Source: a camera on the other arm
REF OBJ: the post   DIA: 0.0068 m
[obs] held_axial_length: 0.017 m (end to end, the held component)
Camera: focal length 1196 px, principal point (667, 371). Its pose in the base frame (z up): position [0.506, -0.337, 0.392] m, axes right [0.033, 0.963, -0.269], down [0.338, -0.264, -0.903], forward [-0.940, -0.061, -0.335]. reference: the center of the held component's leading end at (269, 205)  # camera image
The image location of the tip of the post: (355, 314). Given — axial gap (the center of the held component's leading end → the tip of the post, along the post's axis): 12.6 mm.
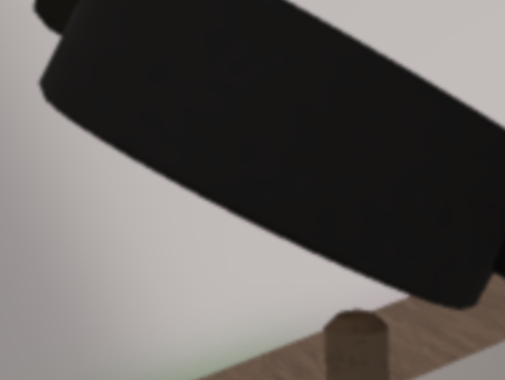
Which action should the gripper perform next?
Swing the held component's rear end 29° left and 6° to the near side, pivoting on its leading end. Shift the held component 8.1 mm right and 3.5 mm to the far side. Then push it straight on.
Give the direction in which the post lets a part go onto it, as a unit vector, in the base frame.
[0.01, -0.32, -0.95]
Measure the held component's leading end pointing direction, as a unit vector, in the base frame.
[0.23, -0.70, -0.68]
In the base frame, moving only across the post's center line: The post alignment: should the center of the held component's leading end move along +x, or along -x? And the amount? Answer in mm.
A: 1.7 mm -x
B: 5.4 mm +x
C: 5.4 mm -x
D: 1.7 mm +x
C
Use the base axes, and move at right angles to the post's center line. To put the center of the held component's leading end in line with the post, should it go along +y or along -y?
+y
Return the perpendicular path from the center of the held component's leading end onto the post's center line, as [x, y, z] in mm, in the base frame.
[-5.4, 6.6, -2.3]
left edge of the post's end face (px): (336, 315)
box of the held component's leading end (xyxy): [34, 89, 471, 314]
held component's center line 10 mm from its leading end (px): (315, 116)
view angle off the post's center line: 74°
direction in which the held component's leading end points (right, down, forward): [-0.48, 0.88, 0.06]
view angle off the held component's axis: 85°
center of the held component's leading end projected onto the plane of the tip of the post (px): (276, 326)
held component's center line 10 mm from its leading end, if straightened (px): (263, 103)
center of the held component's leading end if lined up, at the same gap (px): (352, 198)
